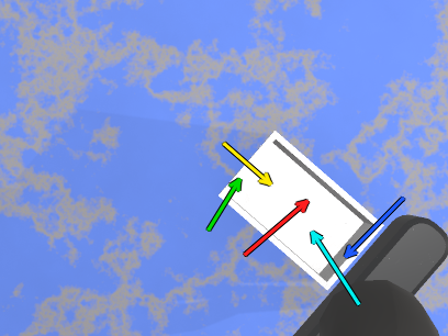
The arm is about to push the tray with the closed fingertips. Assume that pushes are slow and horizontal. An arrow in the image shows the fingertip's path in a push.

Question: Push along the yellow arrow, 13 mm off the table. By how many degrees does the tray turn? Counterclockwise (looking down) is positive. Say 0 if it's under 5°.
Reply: 0
